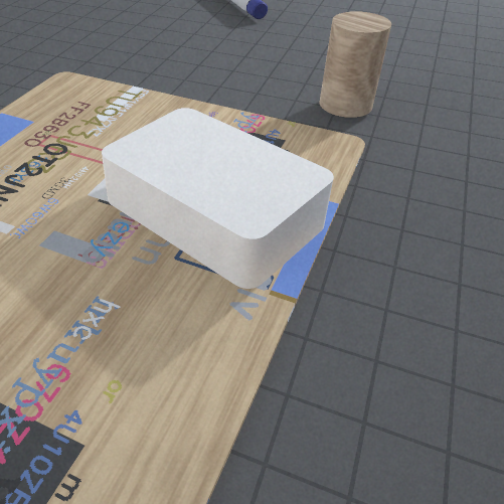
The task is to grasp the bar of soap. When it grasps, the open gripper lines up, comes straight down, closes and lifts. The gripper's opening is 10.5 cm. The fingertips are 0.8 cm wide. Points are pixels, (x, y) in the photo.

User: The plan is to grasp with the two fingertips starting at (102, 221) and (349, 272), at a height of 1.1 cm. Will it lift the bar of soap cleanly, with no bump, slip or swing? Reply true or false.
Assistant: false
